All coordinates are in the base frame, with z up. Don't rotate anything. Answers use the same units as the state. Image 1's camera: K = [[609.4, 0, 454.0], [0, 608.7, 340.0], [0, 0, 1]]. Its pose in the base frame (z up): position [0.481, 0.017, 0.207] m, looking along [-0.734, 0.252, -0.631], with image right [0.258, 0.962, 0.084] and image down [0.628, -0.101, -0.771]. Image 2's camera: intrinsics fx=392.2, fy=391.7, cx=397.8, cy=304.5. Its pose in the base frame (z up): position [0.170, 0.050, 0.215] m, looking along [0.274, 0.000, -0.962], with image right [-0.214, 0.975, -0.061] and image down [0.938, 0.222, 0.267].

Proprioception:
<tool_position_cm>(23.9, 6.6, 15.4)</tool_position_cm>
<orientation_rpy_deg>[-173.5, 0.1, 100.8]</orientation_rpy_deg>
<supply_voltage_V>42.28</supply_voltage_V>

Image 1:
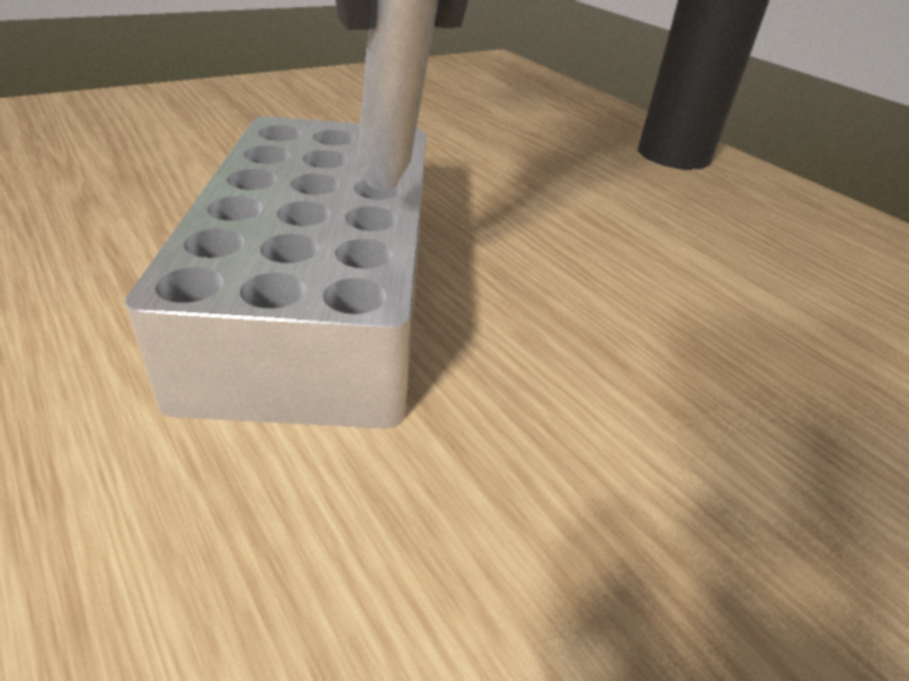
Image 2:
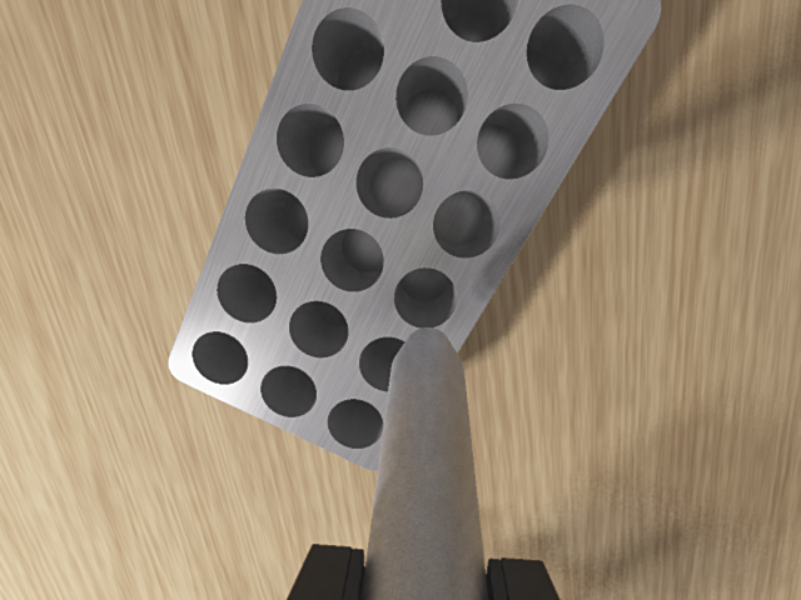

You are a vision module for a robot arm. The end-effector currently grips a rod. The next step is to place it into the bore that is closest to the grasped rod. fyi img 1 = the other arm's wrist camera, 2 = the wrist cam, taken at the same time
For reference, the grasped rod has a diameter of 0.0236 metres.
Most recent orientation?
[-173.5, 0.1, 100.8]
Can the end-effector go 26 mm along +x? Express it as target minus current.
(2.6, 0.0, 0.0)
